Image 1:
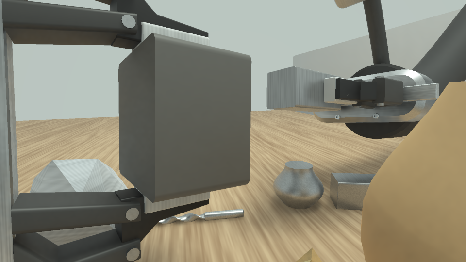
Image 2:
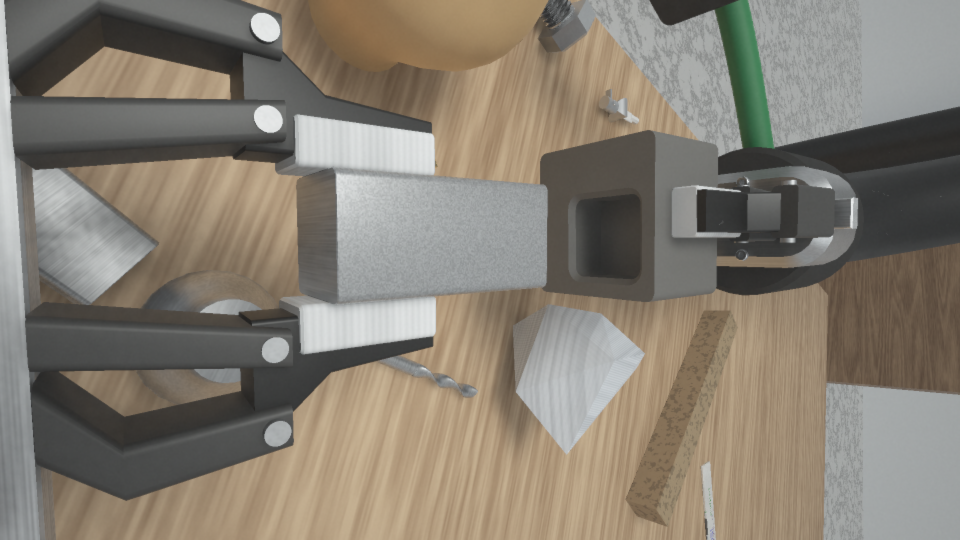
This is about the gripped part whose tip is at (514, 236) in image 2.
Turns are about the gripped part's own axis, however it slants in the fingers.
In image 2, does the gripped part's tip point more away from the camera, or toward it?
Away
